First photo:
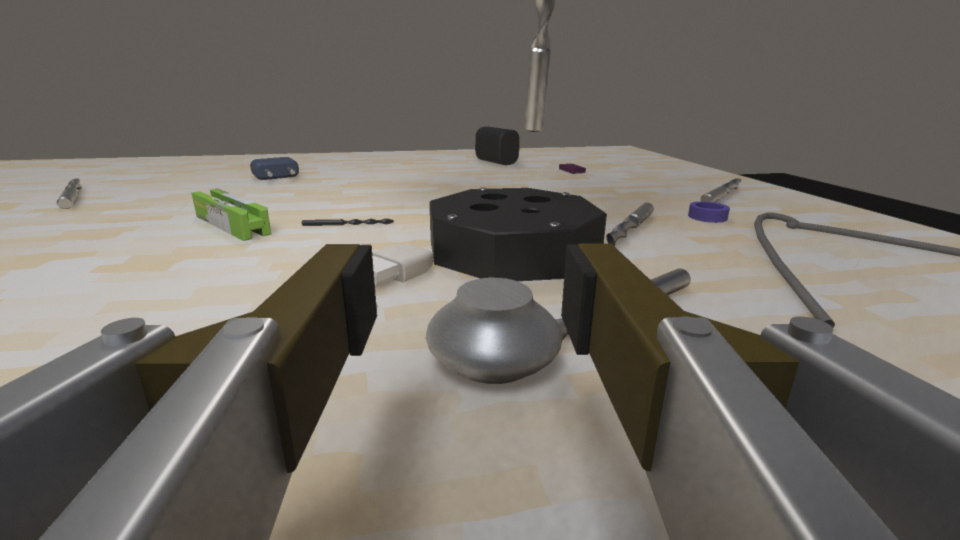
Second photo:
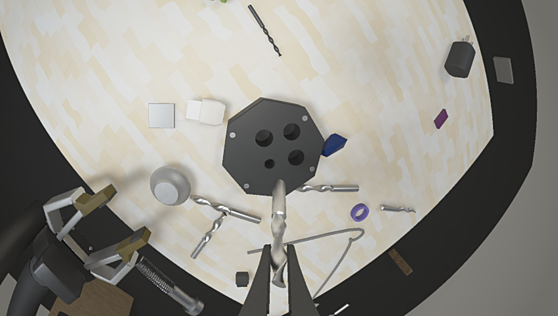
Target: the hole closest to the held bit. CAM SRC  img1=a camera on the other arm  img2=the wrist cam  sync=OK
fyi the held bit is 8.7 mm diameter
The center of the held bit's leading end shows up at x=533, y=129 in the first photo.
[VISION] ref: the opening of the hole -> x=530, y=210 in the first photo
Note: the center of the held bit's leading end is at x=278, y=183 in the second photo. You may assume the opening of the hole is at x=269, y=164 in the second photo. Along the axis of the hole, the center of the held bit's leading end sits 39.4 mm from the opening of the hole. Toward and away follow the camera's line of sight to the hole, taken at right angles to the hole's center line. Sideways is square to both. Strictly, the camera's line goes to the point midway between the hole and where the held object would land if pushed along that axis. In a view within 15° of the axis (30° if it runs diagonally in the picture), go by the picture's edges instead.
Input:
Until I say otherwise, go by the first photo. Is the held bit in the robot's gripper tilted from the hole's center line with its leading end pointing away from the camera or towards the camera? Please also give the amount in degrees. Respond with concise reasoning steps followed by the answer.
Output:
If it were straight, the held bit would be seen about 84° from end-on
It's seen about 72° from end-on
Its rear end leans 84 - 72 = 12° towards the camera, so its leading end points away from the camera
So: Away, 12 degrees

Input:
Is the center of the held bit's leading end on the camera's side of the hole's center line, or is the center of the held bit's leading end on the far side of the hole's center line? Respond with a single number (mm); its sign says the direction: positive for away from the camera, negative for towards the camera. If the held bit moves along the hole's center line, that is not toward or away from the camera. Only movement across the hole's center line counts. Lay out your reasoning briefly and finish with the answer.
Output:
The first photo: leading end at x=533, y=129, hole at x=530, y=210
The second photo: leading end at x=278, y=183, hole at x=269, y=164
Let g be the gap along the axis, d the offset away from the first photo's camera, and s the offset to the right in the first photo
s ≈ -0.6 mm
In the first photo it looks 38.2 mm out along the axis: 0.97 g + 0.26 d = 38.2
In the second photo it looks 0.6 mm across the axis (right is positive): 1.0 d - 0.03 s = 0.6
Solving: g = 39.2 mm, d = 0.6 mm
So: +0.6

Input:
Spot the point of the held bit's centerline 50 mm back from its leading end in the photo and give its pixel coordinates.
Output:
x=544, y=10

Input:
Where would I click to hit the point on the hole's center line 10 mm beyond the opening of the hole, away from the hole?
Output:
x=531, y=190

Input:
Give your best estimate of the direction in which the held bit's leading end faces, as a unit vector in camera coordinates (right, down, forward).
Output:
[-0.02, 0.83, 0.56]

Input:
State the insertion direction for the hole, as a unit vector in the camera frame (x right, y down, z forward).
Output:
[0.00, 0.93, 0.37]

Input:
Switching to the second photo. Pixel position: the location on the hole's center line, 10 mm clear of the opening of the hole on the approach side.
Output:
x=271, y=168

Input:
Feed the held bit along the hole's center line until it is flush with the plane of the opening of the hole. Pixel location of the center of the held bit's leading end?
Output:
x=270, y=163

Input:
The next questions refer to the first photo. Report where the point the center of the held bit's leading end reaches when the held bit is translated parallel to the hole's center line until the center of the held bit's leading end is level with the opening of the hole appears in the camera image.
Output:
x=529, y=210
